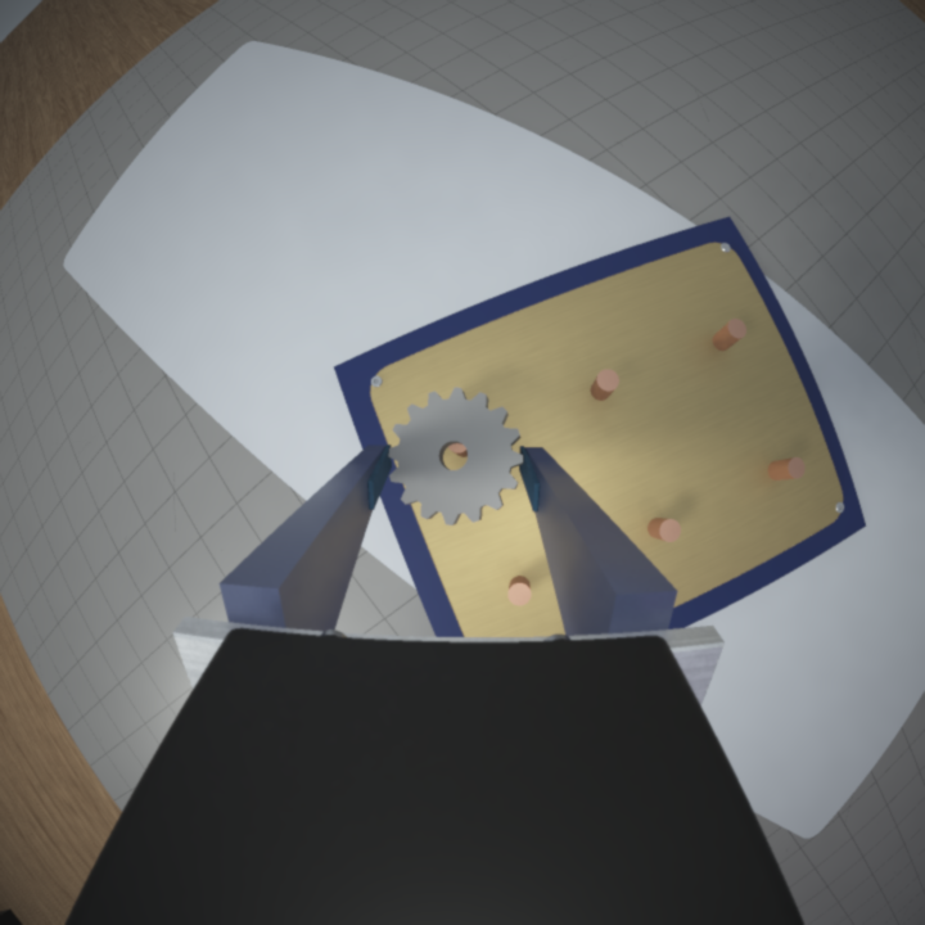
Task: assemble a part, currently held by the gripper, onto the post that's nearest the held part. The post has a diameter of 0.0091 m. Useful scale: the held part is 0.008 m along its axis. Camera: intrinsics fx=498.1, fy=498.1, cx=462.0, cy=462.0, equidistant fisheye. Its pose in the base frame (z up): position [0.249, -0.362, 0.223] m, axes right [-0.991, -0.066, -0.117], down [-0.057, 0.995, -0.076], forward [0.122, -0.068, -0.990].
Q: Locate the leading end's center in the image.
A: (457, 457)

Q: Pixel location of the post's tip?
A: (458, 441)

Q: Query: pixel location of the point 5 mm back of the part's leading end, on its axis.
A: (454, 456)

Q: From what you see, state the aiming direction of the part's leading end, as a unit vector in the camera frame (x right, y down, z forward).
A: [0.16, 0.07, 0.98]

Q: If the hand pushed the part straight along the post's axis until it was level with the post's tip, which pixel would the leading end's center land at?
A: (458, 458)

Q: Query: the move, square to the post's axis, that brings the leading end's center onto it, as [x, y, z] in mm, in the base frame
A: [0.6, -6.7, 0.0]

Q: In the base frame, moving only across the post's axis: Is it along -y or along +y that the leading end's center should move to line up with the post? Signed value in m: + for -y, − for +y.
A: 0.0067

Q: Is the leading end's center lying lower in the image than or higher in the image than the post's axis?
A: Lower

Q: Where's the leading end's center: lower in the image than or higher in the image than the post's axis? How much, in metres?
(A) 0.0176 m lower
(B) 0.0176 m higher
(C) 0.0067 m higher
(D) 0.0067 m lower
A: D

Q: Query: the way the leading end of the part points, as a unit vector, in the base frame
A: [-0.04, 0.00, -1.00]
